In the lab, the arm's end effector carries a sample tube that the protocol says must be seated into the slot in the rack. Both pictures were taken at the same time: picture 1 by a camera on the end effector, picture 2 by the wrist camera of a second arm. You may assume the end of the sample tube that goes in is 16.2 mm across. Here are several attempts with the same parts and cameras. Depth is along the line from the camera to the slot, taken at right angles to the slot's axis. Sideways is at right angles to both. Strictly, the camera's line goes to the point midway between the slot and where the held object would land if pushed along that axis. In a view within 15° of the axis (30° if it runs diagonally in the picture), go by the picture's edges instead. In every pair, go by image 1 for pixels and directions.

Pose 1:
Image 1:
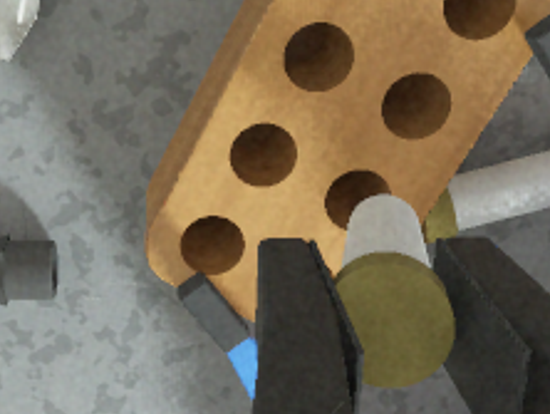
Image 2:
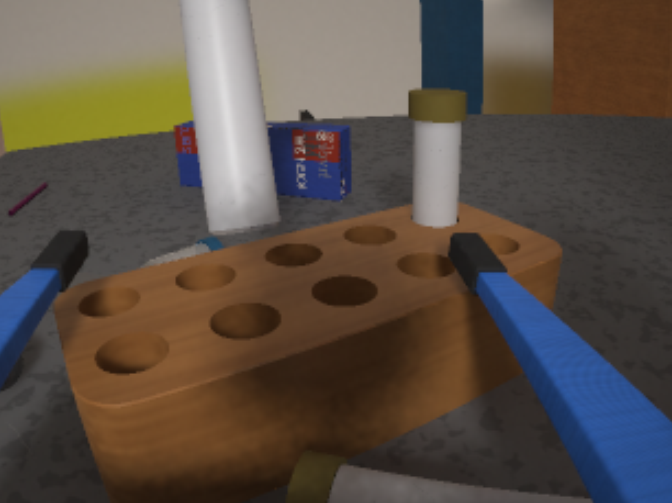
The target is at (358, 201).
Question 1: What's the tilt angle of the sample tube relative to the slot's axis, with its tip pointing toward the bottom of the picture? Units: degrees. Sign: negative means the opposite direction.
+11
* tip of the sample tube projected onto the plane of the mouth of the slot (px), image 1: (362, 194)
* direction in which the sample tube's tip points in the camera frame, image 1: [0.27, -0.16, 0.95]

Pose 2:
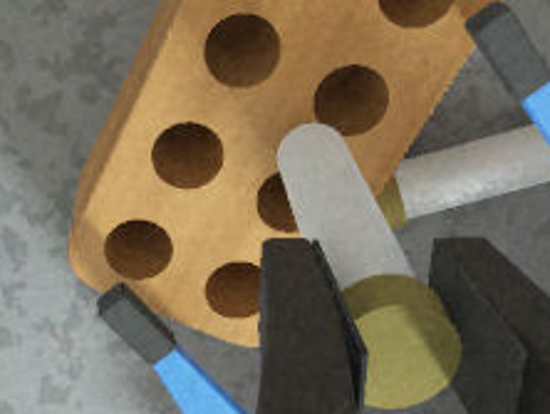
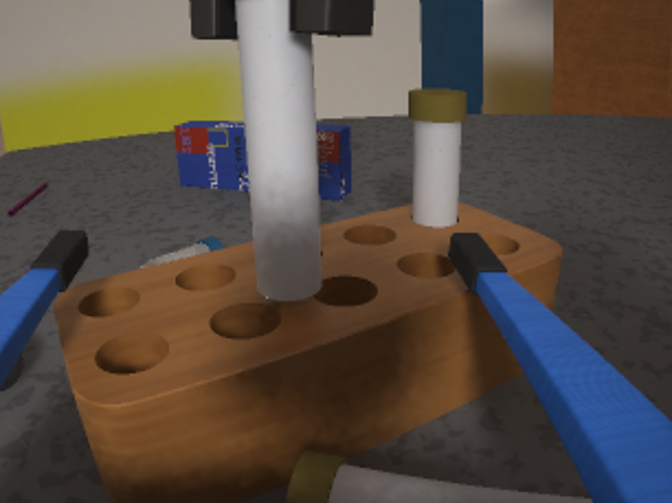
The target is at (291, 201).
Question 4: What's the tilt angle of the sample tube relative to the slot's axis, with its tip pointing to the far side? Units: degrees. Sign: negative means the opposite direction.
0
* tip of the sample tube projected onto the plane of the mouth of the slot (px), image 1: (308, 148)
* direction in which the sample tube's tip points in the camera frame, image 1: [0.02, -0.44, 0.90]

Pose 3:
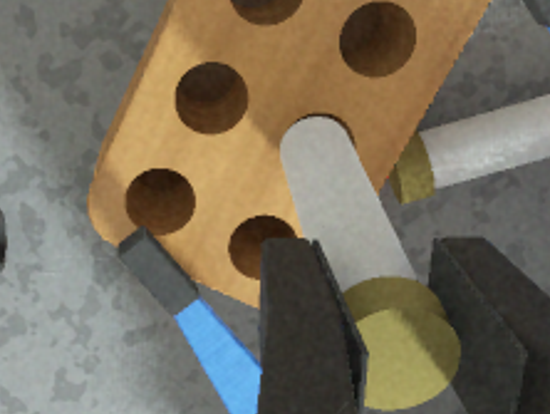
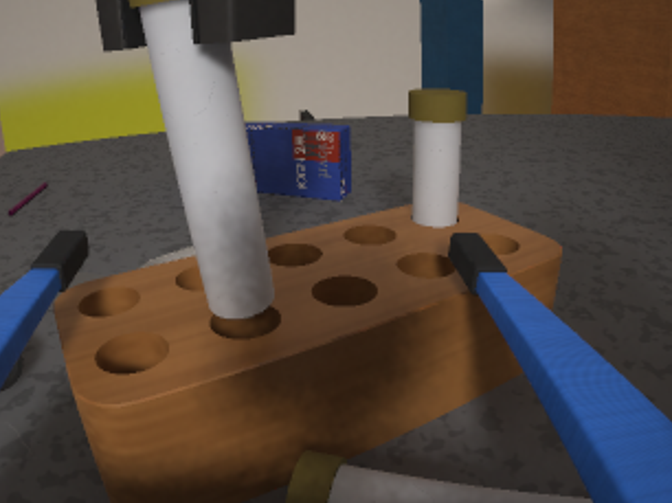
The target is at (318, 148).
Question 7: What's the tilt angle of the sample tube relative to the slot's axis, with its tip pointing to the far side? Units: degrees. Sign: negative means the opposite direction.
-7
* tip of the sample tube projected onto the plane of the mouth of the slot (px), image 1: (311, 142)
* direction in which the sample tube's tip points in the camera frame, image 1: [0.02, -0.46, 0.89]

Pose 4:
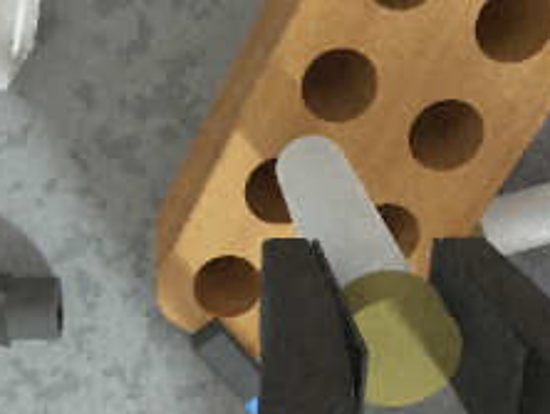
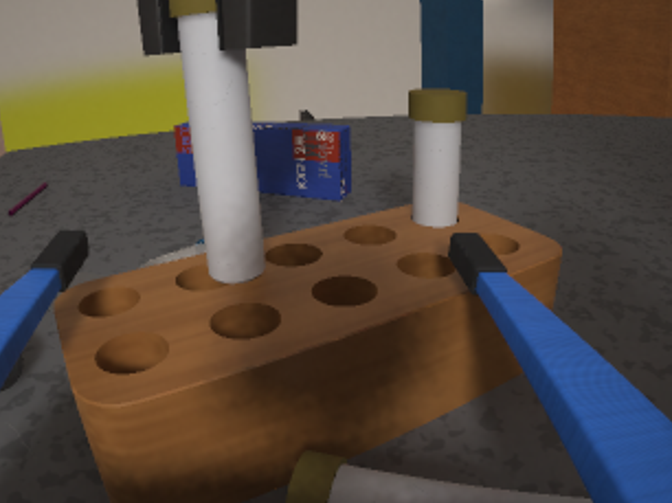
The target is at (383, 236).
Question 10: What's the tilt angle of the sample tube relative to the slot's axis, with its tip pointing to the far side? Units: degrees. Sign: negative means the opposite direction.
-1
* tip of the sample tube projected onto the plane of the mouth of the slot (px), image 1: (309, 165)
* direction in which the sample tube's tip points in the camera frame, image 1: [0.02, -0.39, 0.92]
